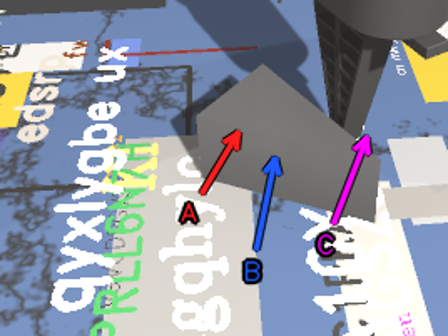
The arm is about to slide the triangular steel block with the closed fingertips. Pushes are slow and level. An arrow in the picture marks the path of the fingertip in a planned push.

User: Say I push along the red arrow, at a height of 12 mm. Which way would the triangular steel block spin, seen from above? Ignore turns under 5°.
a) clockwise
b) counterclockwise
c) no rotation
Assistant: a
